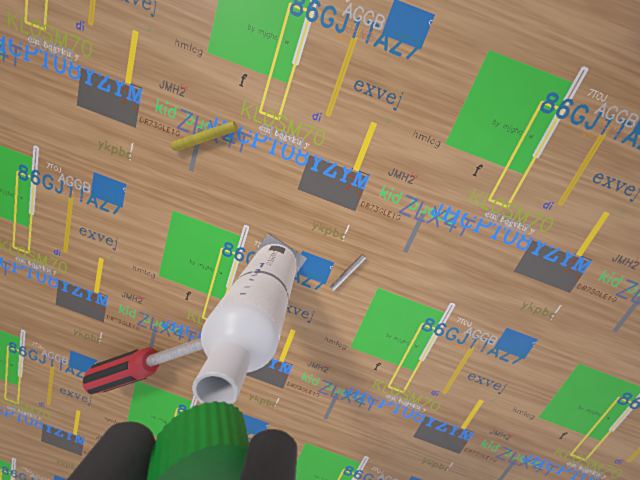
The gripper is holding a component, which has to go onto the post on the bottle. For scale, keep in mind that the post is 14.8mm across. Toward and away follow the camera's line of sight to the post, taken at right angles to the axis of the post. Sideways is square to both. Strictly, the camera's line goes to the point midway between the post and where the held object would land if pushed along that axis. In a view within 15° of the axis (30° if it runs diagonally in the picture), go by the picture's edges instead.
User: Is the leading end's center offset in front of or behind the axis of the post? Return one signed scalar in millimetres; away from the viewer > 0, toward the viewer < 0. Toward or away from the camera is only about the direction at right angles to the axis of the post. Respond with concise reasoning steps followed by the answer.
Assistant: Leading end at [201, 437], post at [215, 391]
Gap along the axis ≈ 15.4 mm
Pushed straight on, it lands at [224, 386]
Its miss has a component of 7.4 px toward the viewer
Scale that way ≈ 2.48 px/mm
Offset = 7.4 / 2.48 = 3.0 mm
=> -3.0

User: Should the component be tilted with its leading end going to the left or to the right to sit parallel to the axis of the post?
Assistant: Right

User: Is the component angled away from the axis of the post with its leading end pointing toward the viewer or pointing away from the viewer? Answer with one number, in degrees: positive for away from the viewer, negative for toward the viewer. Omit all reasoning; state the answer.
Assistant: 12
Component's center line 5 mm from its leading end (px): [202, 457]
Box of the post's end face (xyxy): [192, 372, 238, 409]
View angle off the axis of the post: 51°
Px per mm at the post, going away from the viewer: 2.5
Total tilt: 26°
